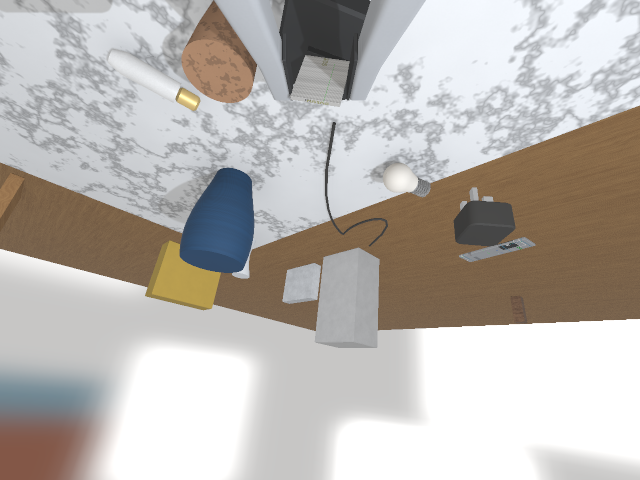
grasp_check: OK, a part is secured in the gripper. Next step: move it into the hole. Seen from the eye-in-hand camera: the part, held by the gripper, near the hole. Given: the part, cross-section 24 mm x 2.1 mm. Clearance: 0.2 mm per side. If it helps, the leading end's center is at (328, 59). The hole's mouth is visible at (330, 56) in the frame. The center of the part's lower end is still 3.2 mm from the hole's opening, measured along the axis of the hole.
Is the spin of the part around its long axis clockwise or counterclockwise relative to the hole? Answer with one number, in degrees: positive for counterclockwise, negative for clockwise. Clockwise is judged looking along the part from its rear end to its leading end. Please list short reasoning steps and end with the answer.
Across its leading end, its midline runs from (305, 56) to (351, 63)
Matched to the hole, that would run from (306, 50) to (349, 69)
So it's rolled about 17° counterclockwise
So: 17
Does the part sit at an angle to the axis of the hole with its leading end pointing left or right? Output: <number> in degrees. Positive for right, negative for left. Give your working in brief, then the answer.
Leading end at (328, 59)
30 mm back along its center line: (315, 98)
If it were straight, that would be at (322, 101)
The difference has a component of 6.9 px left
At about 2.1 px/mm, that's 6.9 / 2.1 = 3.3 mm
Its rear end leans asin(3.3 / 30) = 6° that way, so its leading end points right
So: 6
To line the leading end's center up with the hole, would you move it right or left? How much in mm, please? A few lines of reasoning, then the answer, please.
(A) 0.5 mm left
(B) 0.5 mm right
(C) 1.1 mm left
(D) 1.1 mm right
Leading end at (328, 59), hole at (330, 56)
Gap along the axis ≈ 3.2 mm
Pushed straight in, it lands at (328, 55)
Its miss has a component of 2.1 px left
Scale that way ≈ 1.92 px/mm
Offset = 2.1 / 1.92 = 1.1 mm
So: D
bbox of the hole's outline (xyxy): [307, 46, 353, 66]
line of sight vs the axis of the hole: 35°
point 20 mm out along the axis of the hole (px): (327, 83)
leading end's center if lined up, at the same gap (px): (330, 60)
